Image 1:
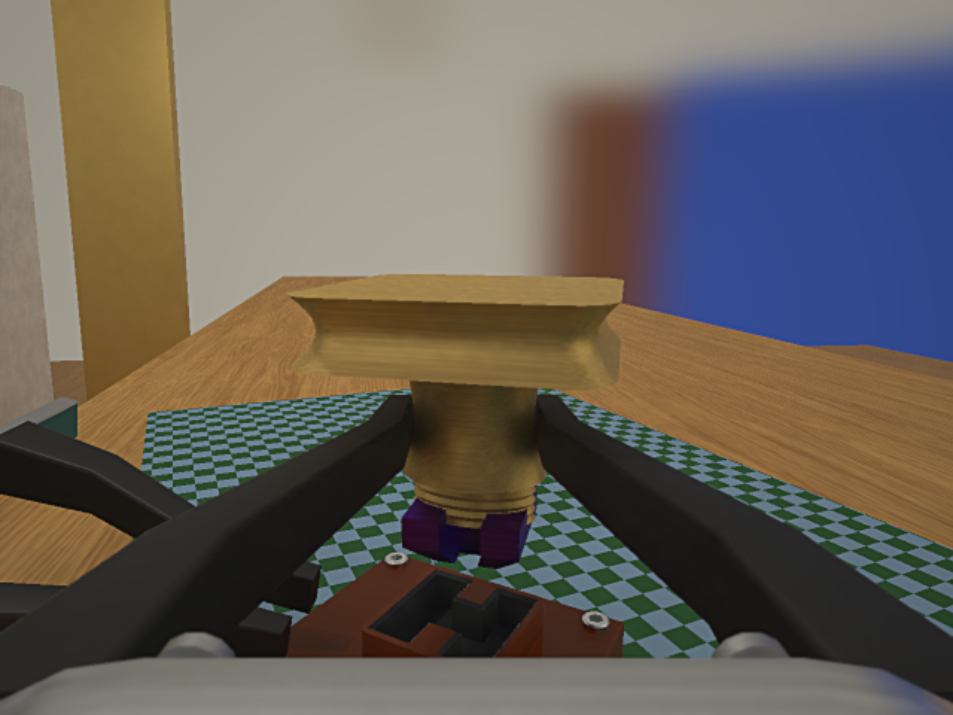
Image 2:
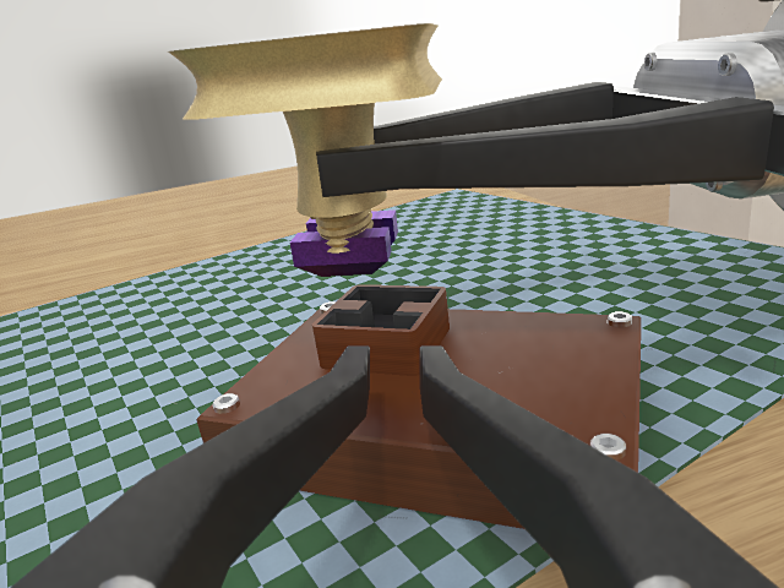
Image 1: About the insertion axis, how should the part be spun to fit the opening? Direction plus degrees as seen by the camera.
CW 14°
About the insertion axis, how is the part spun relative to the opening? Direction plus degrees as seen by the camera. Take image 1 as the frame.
CCW 14°
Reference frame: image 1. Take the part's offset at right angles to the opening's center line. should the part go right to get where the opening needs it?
no
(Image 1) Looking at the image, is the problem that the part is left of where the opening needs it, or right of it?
It's right of it.
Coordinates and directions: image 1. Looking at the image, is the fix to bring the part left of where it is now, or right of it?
The fix is to bring it left.
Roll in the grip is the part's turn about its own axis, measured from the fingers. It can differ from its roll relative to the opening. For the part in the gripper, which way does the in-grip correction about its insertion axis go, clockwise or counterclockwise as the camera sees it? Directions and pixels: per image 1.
counterclockwise
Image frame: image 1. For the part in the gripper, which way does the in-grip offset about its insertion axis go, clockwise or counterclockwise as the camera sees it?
clockwise
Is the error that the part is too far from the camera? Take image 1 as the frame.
Yes
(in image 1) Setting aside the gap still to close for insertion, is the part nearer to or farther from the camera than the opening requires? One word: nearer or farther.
farther
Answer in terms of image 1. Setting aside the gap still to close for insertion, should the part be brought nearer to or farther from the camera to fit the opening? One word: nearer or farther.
nearer
